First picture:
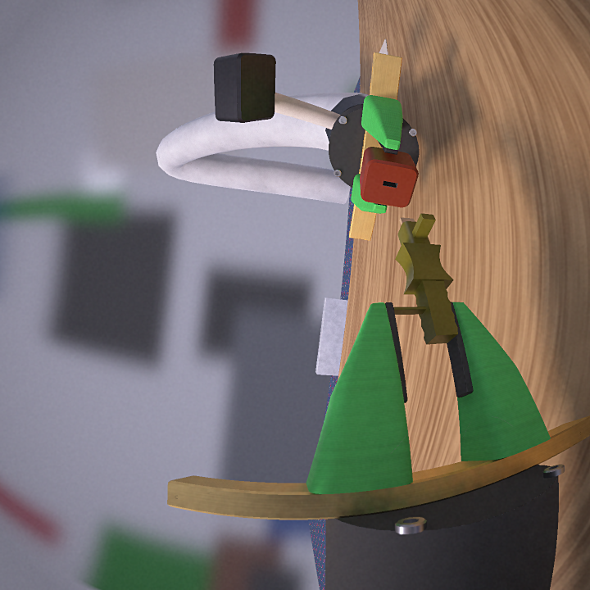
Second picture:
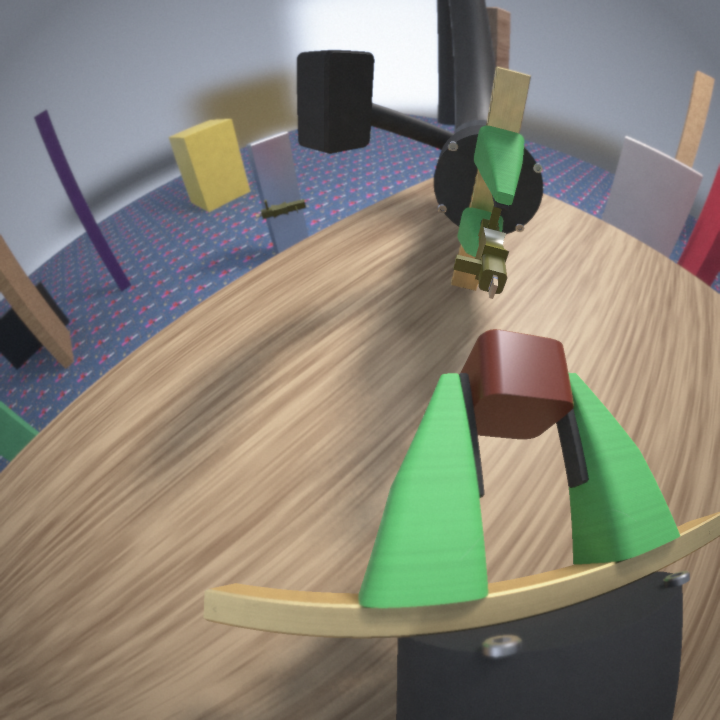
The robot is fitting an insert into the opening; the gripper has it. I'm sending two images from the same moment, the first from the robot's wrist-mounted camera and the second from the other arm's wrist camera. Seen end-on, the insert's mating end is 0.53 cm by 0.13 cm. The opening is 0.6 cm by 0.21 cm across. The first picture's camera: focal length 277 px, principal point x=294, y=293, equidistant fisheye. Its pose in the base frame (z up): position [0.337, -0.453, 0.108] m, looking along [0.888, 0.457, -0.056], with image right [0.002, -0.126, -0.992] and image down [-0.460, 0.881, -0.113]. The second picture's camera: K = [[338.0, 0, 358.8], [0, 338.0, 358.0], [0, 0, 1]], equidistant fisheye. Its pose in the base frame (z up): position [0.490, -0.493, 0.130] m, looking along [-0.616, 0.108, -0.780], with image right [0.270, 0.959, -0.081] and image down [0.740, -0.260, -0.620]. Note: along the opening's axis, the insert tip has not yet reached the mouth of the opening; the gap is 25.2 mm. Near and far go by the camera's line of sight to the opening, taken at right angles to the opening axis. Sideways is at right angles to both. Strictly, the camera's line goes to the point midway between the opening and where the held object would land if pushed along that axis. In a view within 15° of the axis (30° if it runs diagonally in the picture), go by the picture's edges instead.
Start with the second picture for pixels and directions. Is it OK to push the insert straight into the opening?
Not yet. Tilt the insert's tail end 3 deg left and 11 deg toward the camera, pivoting on its tip. Move the insert 1.5 mm right and 2.7 mm toward the camera. Then guide it straight in.
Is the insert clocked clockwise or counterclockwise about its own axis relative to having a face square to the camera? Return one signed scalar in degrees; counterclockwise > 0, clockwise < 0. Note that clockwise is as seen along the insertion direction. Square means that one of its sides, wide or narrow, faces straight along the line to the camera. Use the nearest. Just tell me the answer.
19
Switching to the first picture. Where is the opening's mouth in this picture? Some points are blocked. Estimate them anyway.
x=390, y=184
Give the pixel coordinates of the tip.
x=406, y=219
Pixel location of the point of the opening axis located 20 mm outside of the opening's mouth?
x=396, y=210
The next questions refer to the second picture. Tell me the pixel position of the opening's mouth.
x=506, y=358
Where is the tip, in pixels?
x=493, y=292
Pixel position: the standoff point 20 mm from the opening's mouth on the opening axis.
x=499, y=298
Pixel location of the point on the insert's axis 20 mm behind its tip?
x=491, y=258
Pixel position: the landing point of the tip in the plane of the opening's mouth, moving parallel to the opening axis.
x=501, y=365
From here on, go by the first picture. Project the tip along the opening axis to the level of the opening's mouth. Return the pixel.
x=397, y=185
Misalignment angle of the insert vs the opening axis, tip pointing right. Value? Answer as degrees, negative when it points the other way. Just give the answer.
-5
